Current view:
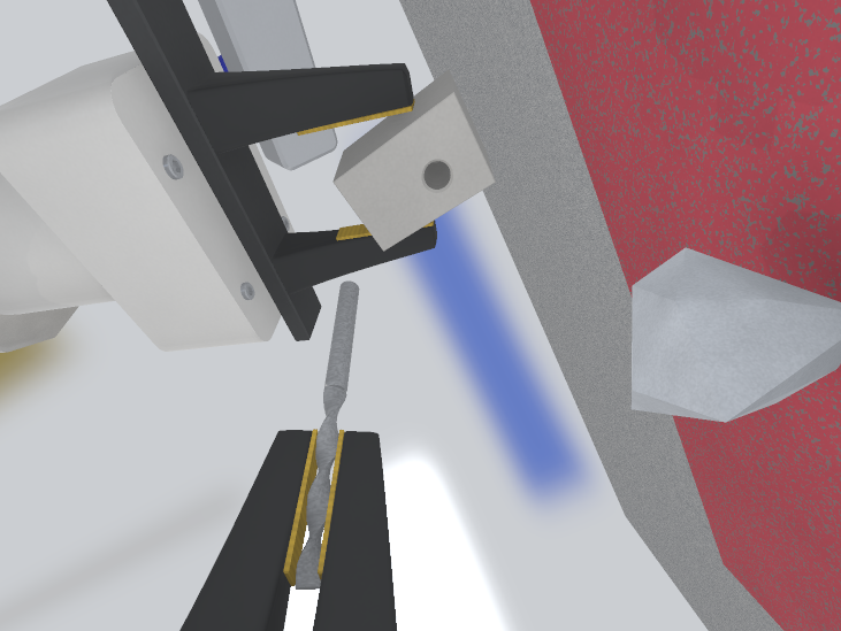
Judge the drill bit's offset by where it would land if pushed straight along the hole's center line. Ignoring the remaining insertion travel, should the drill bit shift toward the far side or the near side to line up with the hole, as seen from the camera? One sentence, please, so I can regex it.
It should shift toward the near side.

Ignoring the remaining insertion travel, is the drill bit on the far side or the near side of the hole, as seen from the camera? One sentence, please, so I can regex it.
It is on the far side.

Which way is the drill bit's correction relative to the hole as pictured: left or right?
Right

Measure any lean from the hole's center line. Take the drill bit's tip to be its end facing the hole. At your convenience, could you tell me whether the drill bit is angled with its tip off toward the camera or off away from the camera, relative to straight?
Toward

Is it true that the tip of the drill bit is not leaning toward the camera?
No
